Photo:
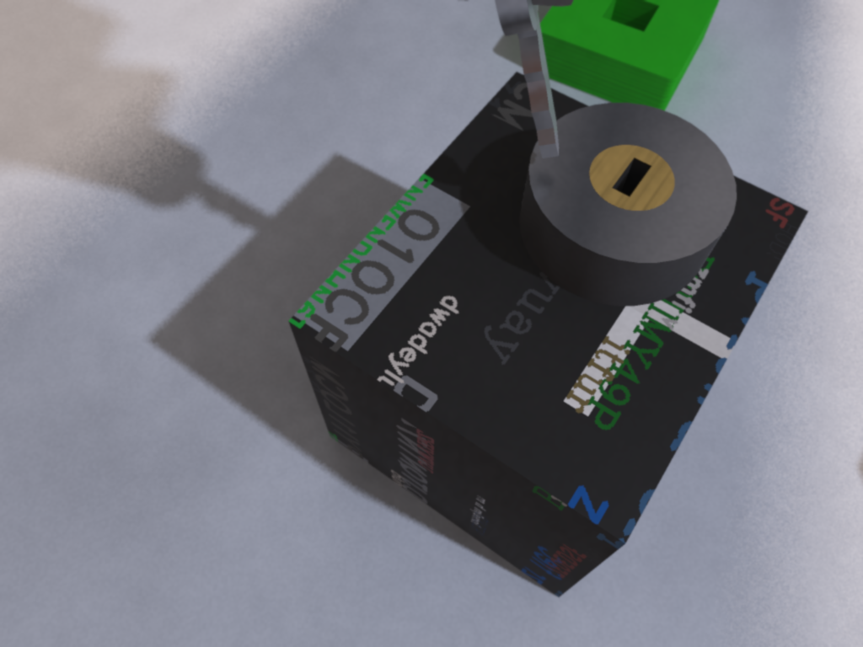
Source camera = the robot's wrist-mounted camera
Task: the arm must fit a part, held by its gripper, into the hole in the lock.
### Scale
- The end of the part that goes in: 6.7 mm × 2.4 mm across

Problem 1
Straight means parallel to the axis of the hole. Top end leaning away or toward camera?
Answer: away
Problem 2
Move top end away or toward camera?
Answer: toward
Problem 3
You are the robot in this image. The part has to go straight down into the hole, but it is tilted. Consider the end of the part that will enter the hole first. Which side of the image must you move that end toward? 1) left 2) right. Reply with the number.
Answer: 1
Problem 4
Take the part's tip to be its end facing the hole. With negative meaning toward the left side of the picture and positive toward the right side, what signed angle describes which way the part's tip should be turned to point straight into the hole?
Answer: -19°
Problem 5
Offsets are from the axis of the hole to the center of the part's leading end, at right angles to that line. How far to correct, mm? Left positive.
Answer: -12.5 mm
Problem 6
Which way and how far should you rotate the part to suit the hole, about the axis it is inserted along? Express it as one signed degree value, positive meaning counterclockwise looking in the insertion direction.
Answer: -29°
